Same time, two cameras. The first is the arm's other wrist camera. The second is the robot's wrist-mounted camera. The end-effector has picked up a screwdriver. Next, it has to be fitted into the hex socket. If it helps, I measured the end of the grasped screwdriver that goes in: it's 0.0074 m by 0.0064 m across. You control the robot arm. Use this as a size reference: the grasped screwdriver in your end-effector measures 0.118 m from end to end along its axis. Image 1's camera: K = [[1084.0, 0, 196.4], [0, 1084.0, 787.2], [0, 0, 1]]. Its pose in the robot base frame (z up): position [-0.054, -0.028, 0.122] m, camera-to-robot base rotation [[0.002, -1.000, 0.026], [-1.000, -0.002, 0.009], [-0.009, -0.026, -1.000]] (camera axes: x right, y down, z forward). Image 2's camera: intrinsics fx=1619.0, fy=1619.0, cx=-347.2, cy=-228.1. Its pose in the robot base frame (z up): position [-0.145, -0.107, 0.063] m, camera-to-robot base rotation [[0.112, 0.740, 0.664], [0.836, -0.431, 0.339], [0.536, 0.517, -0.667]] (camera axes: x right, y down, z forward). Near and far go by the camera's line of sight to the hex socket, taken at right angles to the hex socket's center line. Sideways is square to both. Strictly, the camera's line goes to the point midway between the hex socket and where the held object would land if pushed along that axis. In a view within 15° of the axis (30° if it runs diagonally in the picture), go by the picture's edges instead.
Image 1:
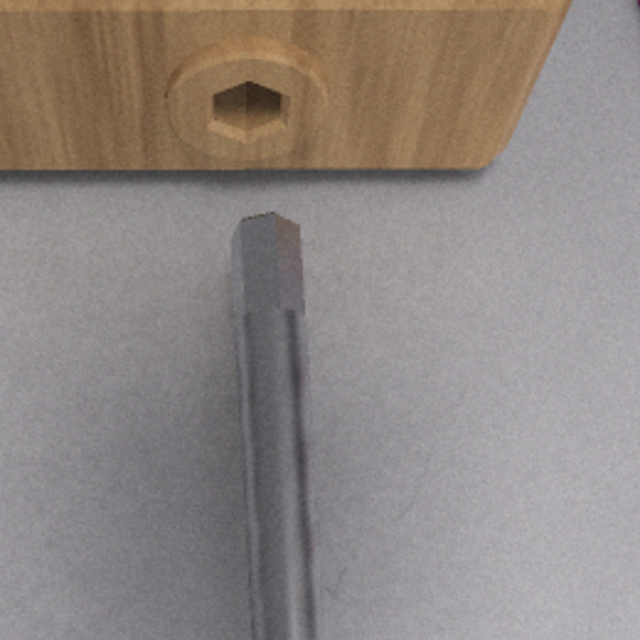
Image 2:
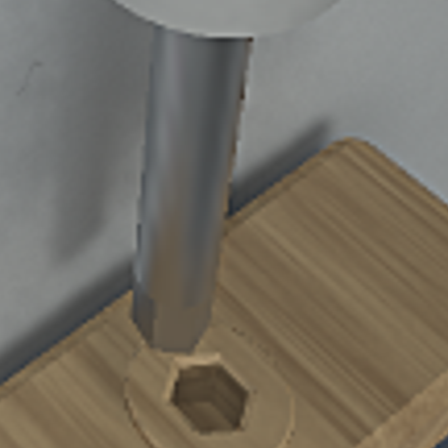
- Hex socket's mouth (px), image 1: (247, 113)
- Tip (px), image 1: (264, 228)
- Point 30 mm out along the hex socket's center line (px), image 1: (247, 413)
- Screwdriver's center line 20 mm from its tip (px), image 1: (275, 421)
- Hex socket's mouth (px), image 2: (209, 393)
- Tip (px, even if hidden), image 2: (169, 323)
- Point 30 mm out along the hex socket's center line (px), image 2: (249, 228)
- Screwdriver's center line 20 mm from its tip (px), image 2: (181, 215)
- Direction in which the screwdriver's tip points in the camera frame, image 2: [0.16, 0.72, 0.68]
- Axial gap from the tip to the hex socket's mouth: 9.0 mm
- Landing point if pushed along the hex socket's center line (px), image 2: (160, 369)
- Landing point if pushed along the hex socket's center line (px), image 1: (264, 142)

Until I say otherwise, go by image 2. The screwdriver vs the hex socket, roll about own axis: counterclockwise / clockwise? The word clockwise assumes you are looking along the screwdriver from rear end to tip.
Clockwise

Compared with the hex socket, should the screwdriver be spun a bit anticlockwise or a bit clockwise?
anticlockwise

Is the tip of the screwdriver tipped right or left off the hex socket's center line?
Right

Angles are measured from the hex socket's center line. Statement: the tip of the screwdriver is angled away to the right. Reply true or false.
true

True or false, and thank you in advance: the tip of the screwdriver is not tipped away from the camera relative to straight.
False

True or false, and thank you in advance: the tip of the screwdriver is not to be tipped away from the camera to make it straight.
True

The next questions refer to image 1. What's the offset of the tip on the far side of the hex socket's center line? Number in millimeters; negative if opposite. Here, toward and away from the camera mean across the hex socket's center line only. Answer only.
4.7

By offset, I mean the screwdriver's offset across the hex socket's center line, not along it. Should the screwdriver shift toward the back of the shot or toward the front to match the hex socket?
Toward the front
